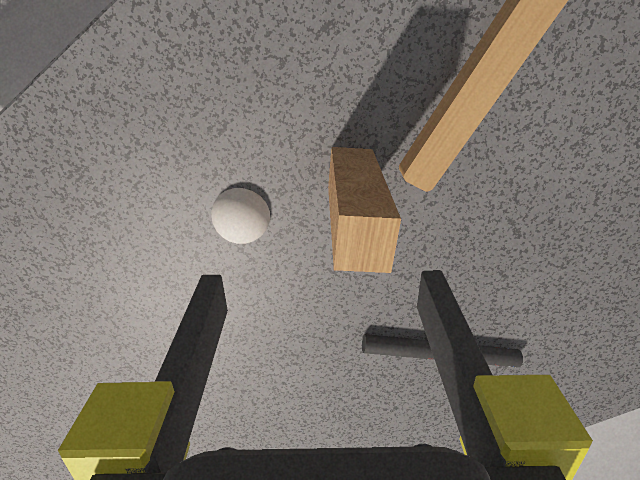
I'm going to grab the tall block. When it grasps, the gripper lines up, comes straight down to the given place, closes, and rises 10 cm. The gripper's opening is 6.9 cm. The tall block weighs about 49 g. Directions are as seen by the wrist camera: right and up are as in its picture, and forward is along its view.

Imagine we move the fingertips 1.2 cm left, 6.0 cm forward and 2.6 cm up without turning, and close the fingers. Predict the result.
A finger hits the tall block on the way in.
